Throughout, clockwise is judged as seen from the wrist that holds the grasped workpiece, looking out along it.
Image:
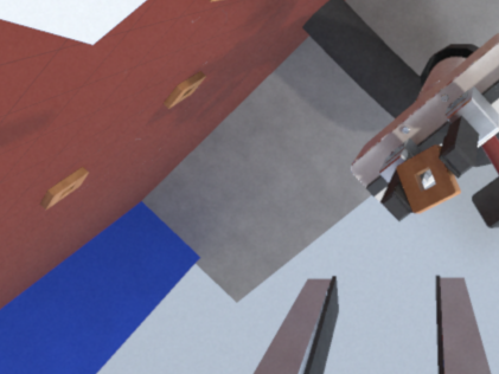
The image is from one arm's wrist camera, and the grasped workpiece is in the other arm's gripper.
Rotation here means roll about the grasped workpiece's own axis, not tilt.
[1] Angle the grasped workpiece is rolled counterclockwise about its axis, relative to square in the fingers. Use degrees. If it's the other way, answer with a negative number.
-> 9
